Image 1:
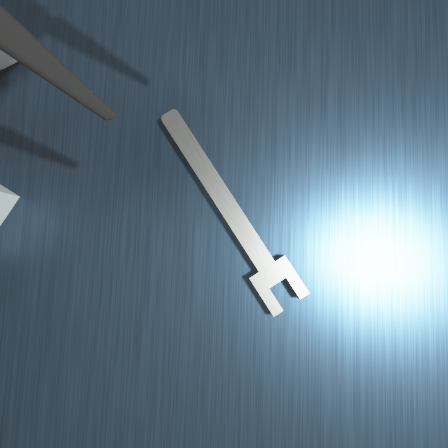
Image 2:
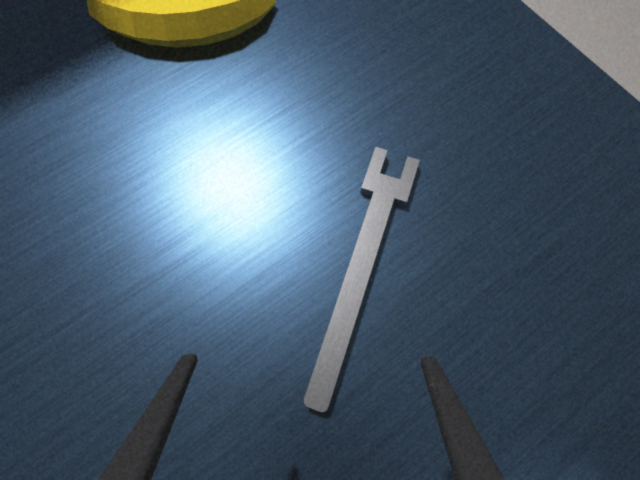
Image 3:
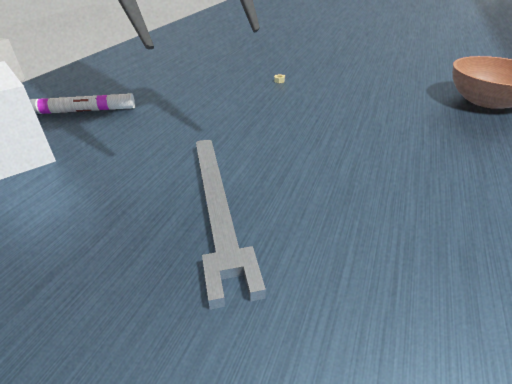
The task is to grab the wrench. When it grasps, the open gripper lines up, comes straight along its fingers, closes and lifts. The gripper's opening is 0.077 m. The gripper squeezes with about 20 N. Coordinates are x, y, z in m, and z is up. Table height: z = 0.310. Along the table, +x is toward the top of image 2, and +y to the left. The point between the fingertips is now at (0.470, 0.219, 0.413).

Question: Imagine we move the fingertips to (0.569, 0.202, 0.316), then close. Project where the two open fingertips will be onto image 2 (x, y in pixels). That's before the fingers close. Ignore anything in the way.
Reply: (282, 203) and (397, 204)

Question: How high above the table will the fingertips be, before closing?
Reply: 0.006 m

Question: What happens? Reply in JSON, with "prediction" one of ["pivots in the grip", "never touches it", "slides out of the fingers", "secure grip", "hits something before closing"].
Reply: {"prediction": "secure grip"}
